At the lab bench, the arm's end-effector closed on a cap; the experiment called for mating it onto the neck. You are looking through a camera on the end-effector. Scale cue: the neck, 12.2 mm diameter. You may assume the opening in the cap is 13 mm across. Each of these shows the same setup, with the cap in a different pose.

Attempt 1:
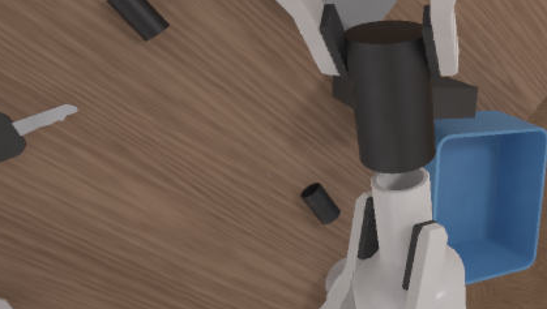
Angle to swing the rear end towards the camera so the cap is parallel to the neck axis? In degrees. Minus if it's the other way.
0
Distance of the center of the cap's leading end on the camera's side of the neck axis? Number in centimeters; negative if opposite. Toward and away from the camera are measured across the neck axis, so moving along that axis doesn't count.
0.00

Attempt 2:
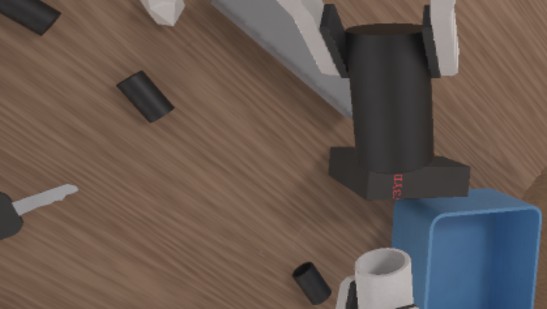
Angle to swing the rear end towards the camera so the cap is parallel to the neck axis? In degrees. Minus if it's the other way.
0
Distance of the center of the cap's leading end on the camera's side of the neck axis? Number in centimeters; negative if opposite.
0.32

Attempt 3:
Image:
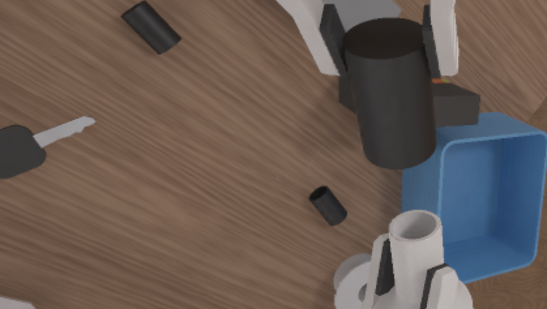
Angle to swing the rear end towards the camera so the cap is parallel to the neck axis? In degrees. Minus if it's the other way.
-10

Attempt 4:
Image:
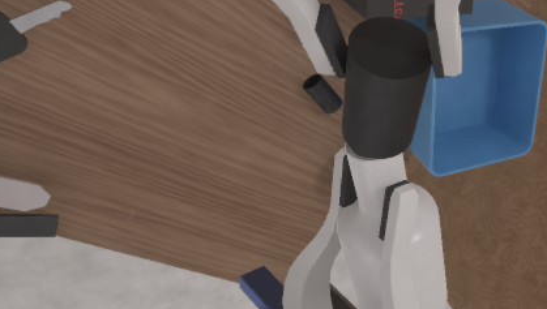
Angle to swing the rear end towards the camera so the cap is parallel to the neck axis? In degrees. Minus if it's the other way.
-16
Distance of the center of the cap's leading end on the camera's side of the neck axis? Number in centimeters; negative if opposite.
0.06

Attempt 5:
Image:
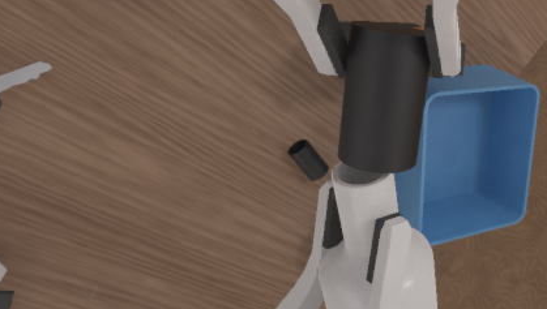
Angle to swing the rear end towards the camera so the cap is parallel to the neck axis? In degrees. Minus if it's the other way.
14
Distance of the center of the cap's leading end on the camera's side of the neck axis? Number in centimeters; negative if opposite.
0.11

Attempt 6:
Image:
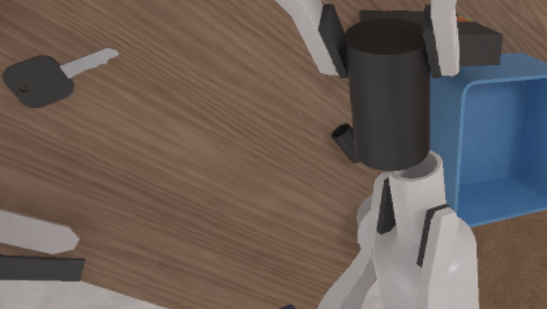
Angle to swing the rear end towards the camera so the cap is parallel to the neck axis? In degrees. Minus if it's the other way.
-2
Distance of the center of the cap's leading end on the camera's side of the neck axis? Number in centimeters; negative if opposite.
0.22

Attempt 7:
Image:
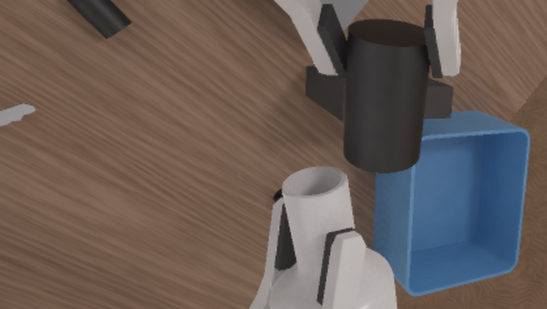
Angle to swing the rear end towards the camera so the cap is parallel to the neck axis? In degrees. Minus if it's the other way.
-3
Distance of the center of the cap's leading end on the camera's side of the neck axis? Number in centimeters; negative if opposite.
-0.47

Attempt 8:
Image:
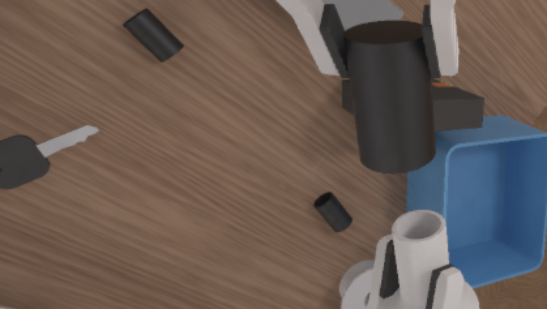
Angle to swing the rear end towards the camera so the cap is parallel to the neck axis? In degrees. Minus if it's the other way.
1
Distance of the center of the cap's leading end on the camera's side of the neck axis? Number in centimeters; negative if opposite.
0.14
